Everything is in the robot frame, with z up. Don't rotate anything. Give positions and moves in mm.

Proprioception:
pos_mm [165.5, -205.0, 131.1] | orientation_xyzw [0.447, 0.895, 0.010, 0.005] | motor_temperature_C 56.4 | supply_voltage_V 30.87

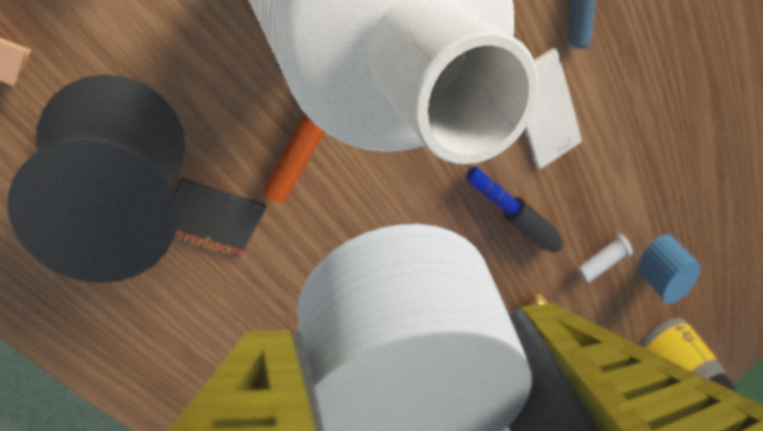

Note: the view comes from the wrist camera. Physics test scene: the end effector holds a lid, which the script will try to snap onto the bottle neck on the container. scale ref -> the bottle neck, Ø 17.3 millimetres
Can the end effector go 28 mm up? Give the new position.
[165.5, -205.0, 159.1]
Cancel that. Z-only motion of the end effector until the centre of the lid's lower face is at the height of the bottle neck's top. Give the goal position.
[165.5, -205.0, 121.2]
